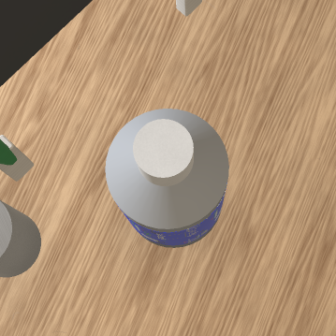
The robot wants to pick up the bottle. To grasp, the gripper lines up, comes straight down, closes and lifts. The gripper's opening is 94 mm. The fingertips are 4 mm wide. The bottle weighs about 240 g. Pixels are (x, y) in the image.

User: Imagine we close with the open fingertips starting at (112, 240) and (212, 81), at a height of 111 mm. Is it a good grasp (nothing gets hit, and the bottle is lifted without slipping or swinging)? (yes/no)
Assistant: yes
